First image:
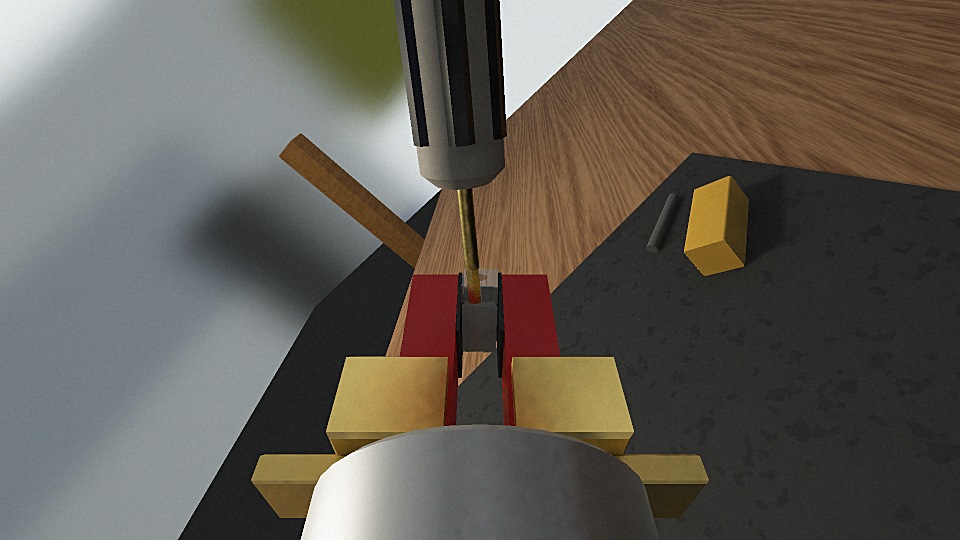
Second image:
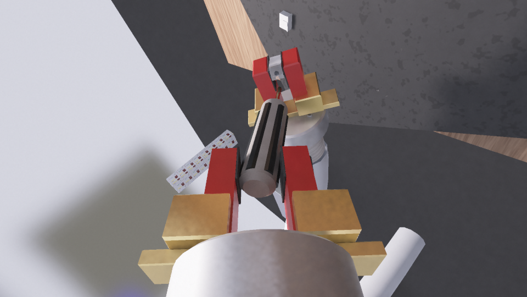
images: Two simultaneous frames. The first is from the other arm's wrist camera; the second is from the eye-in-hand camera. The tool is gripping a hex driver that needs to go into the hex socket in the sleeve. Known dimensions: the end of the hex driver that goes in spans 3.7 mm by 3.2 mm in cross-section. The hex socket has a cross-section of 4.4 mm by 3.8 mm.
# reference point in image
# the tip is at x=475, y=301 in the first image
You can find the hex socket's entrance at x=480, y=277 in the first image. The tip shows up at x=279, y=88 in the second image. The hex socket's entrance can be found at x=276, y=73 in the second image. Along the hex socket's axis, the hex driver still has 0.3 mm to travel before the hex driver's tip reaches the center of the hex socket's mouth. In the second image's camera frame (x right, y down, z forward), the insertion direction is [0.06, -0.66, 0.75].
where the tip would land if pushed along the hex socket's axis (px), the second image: x=279, y=88
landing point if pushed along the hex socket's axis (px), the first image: x=475, y=302
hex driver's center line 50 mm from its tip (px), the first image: x=456, y=101
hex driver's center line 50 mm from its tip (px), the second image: x=271, y=121
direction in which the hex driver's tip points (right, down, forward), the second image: [0.16, -0.64, 0.75]
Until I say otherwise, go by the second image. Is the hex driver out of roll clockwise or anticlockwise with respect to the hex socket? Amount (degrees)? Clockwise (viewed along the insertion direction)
Can't tell exactly from this view: somewhere between 29.0° clockwise and 5.0° anticlockwise. I'd look again from closer, or from another side.
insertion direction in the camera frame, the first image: [-0.01, 0.88, 0.48]
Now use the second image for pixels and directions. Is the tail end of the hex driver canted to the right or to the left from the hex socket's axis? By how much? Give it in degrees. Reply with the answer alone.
left, 5.7°
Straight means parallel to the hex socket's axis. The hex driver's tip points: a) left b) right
b
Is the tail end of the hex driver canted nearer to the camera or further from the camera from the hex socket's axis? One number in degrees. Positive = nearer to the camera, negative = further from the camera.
1.3
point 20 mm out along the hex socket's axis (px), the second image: x=276, y=84
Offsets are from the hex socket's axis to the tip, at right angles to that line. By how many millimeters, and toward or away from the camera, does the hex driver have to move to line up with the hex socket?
13.2 mm toward the camera.
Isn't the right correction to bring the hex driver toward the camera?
Yes
